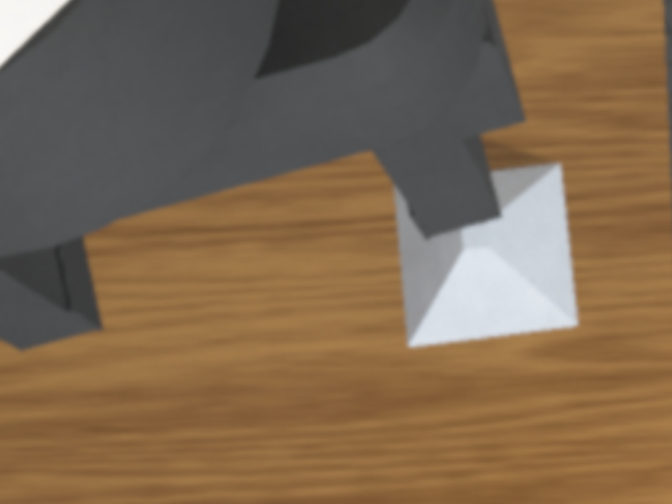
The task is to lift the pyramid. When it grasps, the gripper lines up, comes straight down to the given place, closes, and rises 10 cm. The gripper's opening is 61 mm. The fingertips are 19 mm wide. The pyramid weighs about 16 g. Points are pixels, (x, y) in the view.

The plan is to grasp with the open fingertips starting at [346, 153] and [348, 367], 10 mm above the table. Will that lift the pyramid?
No.
